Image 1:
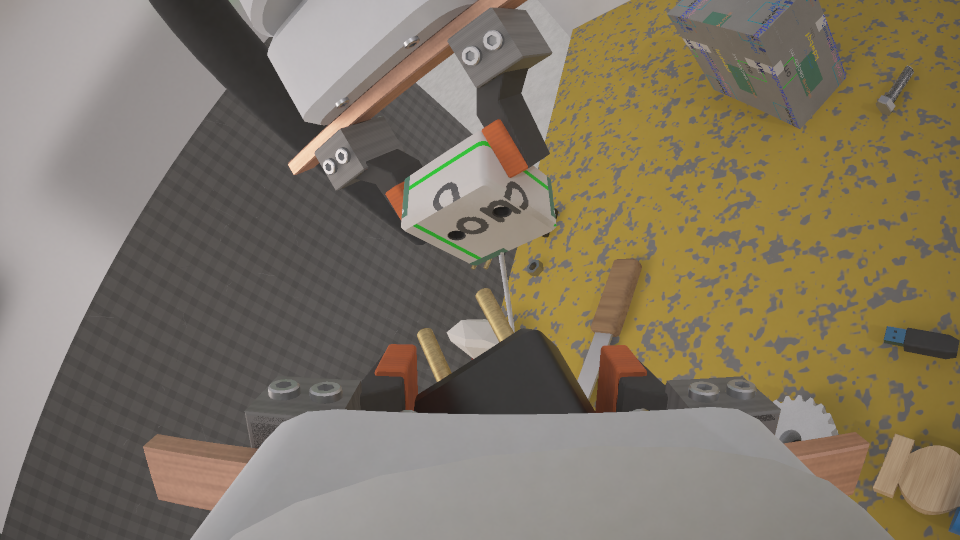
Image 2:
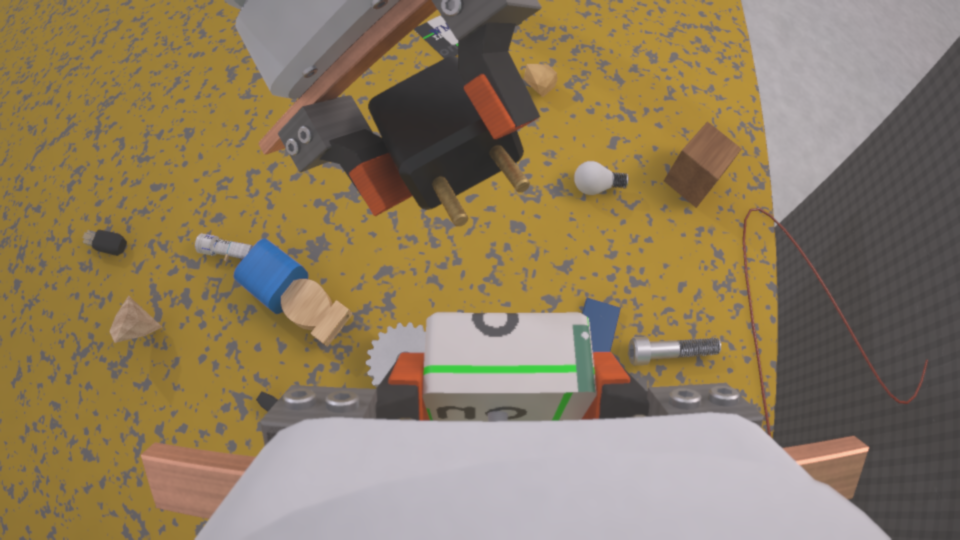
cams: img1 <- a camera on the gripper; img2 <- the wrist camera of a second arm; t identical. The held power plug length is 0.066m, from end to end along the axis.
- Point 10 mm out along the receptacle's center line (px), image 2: (496, 303)
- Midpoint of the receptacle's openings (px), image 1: (478, 224)
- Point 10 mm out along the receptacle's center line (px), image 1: (479, 252)
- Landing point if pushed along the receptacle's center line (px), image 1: (453, 206)
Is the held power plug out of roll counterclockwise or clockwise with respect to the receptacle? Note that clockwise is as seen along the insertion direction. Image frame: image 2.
Clockwise
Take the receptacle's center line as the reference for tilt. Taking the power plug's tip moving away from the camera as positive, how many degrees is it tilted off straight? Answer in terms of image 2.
-9°
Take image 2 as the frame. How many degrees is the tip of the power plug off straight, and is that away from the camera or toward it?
9°, toward the camera
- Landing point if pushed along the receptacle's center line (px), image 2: (494, 316)
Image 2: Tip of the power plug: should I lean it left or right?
Left.
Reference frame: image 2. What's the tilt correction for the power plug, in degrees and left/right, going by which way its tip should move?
23° left
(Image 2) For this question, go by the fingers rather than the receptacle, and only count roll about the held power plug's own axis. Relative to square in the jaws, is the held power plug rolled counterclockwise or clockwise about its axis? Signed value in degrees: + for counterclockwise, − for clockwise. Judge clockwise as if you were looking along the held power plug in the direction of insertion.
27
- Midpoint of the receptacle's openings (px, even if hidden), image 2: (496, 338)
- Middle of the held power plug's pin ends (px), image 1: (452, 312)
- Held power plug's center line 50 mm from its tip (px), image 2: (433, 116)
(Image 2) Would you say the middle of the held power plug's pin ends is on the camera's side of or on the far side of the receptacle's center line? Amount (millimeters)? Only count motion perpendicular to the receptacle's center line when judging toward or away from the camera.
Camera's side, 12.0 mm
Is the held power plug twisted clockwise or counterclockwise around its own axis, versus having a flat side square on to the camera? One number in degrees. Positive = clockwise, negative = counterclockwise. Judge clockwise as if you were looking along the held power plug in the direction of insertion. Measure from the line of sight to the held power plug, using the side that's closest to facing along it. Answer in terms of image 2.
-6
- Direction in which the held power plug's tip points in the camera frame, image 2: [0.38, 0.68, -0.63]
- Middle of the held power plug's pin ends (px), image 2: (492, 204)
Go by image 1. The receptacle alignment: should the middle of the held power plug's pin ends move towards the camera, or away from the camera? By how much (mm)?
Away, 9.4 mm
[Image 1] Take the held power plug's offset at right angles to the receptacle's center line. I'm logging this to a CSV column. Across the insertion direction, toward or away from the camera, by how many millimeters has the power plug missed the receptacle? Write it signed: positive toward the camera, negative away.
9.4
